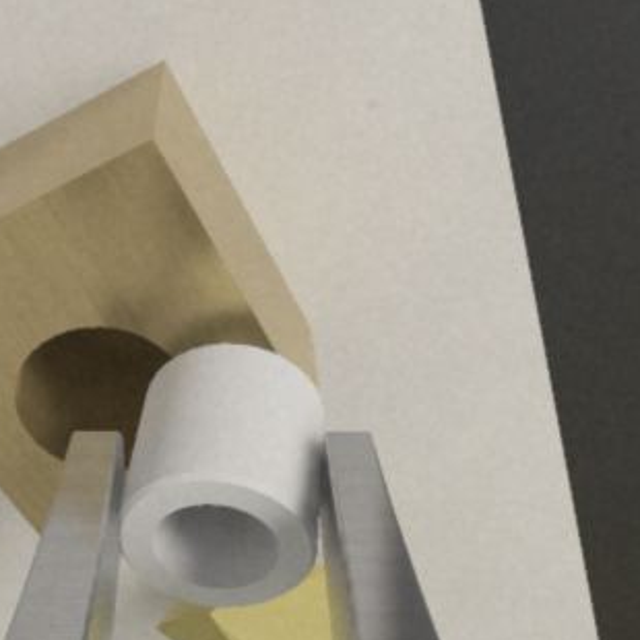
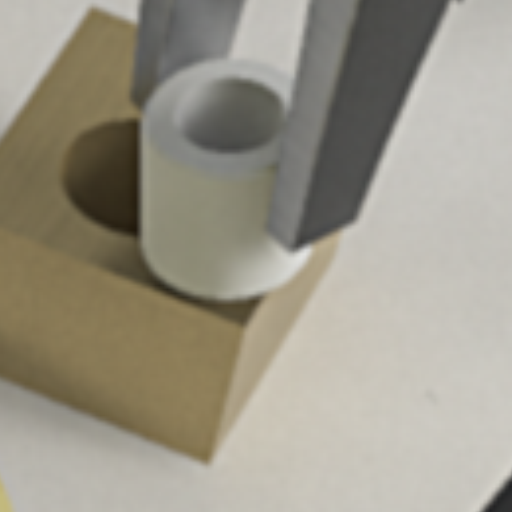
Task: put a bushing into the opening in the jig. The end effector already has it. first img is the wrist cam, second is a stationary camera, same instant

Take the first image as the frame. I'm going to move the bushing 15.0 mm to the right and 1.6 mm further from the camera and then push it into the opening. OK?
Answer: No. That move goes the wrong way. Swing the bushing's back end 5° to the right and 7° nearer to the camera, pivoting on its leading end. Shift the bushing 15.0 mm to the left and 1.6 mm further from the camera. Then guide it straight in.
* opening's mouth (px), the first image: (103, 402)
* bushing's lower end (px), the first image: (234, 414)
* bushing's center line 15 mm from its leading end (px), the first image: (220, 512)
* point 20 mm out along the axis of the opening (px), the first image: (84, 518)
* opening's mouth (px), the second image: (142, 178)
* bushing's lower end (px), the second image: (226, 237)
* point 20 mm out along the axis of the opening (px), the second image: (169, 56)
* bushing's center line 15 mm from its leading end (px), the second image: (229, 145)
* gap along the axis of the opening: 2.7 mm
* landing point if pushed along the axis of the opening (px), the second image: (222, 253)
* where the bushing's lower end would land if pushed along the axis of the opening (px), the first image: (234, 400)
